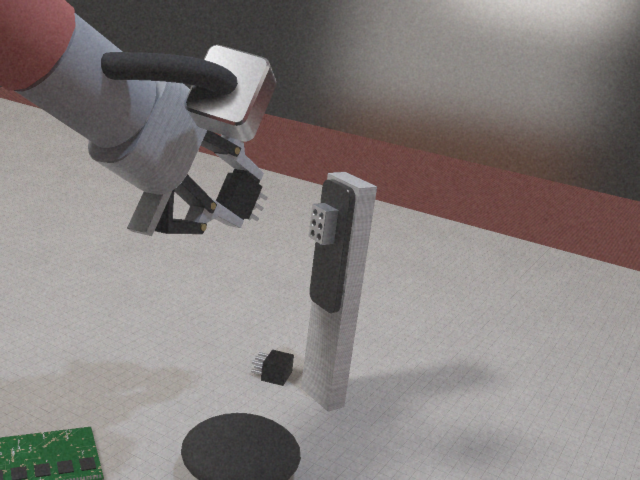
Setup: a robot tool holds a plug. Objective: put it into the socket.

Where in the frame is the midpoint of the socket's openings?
(316, 224)
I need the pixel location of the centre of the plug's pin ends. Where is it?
(258, 208)
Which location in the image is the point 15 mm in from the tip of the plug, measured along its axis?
(243, 198)
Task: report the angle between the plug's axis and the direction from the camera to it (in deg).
53.3
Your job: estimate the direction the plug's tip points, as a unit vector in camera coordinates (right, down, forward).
[0.62, 0.41, 0.67]
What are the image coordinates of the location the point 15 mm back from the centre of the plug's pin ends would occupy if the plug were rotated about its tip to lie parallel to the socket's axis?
(239, 210)
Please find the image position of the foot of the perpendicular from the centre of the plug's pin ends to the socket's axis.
(263, 230)
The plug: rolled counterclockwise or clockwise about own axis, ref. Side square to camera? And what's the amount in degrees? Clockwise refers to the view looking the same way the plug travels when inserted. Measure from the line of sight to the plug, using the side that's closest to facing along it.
16.8 degrees counterclockwise
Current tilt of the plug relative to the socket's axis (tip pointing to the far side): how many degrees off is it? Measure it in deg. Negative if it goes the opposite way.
13.3
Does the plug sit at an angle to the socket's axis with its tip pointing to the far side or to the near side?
far side
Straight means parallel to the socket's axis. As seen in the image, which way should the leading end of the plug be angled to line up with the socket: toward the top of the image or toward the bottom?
top
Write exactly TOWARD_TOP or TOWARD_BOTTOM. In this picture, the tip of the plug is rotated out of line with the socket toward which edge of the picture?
TOWARD_BOTTOM
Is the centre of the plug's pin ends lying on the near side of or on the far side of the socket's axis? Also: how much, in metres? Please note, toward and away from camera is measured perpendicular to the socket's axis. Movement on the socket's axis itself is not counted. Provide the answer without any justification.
0.0040 m to the far side
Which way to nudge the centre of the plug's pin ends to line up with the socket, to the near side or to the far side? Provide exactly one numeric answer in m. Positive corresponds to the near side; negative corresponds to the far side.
0.0040
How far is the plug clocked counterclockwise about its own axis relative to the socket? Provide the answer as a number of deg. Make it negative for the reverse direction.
15.7
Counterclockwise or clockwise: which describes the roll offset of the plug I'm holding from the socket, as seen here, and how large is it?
Counterclockwise, 15.7°.
